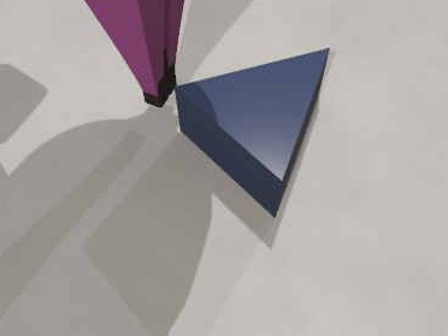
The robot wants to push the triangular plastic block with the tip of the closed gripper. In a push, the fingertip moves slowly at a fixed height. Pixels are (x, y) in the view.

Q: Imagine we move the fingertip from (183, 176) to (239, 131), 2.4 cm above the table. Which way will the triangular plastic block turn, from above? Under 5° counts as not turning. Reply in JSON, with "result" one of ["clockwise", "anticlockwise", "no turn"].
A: {"result": "no turn"}
